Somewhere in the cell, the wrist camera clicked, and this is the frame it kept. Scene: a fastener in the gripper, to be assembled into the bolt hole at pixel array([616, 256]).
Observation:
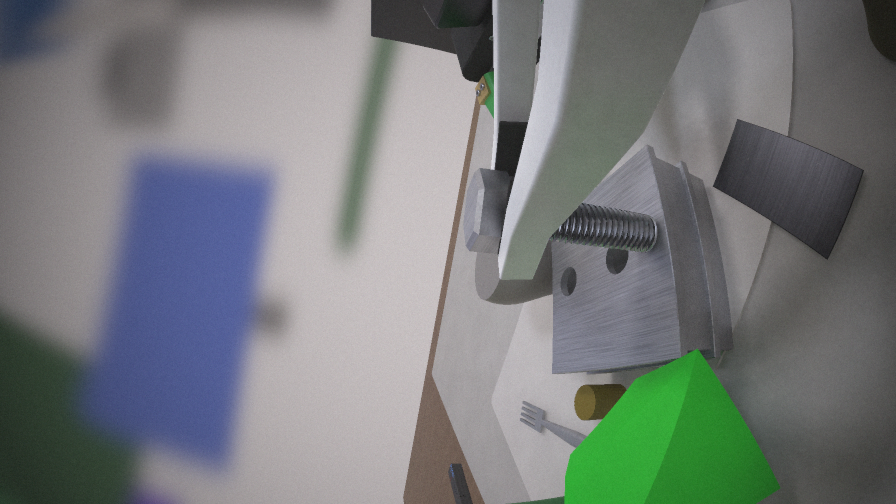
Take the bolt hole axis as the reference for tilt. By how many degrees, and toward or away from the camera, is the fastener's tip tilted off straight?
5 degrees, toward the camera.
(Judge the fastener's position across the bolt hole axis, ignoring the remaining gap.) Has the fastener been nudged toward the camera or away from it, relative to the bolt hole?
Toward it
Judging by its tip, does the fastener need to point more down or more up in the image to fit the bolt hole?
down
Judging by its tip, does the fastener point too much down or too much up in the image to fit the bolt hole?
up
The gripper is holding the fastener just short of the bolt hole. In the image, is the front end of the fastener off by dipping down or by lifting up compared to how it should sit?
up
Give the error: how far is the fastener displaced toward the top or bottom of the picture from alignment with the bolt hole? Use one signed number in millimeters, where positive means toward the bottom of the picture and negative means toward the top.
-12.5 mm
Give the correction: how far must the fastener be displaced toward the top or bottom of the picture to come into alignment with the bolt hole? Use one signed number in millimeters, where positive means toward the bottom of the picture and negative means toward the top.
+12.5 mm
